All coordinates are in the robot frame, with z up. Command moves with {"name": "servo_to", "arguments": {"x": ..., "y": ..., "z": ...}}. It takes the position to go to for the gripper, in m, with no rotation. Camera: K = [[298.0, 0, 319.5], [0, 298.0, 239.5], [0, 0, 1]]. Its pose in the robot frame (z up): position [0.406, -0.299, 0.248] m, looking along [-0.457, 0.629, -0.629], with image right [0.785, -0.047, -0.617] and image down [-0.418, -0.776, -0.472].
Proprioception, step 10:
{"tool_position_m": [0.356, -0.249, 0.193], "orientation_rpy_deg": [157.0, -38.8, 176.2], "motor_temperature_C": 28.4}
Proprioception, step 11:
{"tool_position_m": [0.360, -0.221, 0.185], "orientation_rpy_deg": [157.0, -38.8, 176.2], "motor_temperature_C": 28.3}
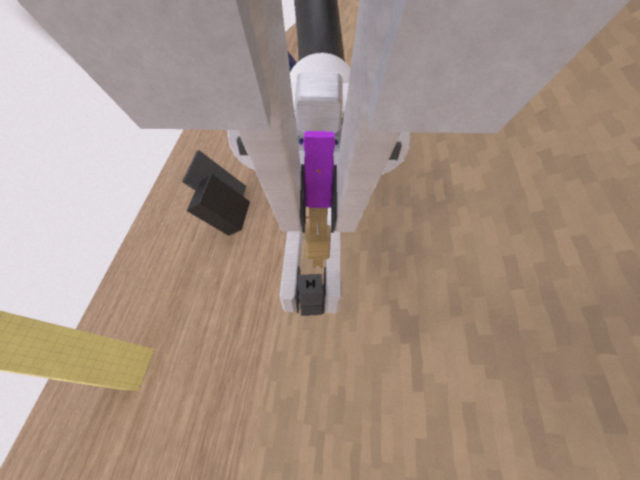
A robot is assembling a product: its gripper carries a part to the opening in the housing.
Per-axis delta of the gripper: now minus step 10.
[0.004, 0.028, -0.008]

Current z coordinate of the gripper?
0.185

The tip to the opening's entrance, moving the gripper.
{"name": "servo_to", "arguments": {"x": 0.350, "y": -0.224, "z": 0.178}}
